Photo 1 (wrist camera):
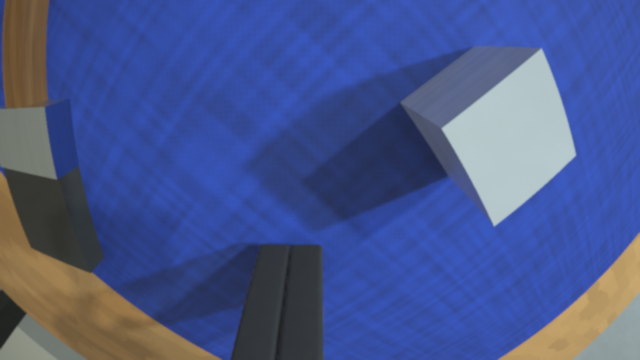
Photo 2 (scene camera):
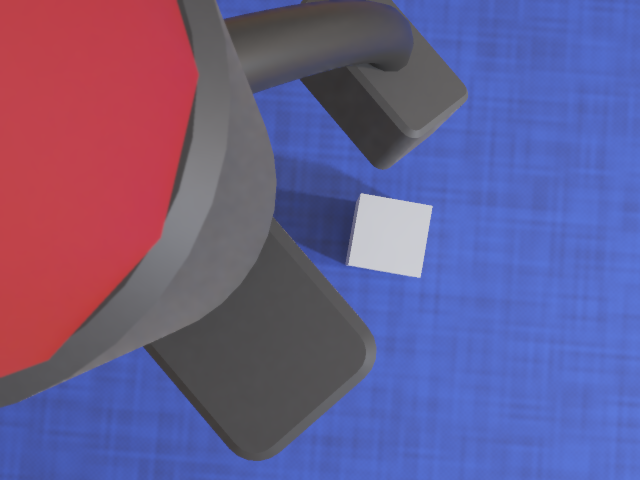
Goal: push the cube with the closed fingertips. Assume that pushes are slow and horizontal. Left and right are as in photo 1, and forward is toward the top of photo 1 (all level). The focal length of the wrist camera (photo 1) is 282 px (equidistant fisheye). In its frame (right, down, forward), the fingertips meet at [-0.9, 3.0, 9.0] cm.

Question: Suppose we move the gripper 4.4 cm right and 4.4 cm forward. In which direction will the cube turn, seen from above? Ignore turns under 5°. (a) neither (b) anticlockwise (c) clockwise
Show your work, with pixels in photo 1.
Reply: The push goes from [293, 269] to [446, 144].
In photo 1, it goes mostly right.
The center of mass is at [488, 125]. Projected to the push's height, it's at [472, 117].
The push's line passes through the center of mass.
Pushing right, through the center of mass, slides it with almost no turn.
Answer: a

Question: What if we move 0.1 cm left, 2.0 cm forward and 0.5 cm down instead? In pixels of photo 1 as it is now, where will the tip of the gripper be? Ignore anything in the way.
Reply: [289, 211]

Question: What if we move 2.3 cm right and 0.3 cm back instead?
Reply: [360, 276]

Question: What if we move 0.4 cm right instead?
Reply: [304, 269]
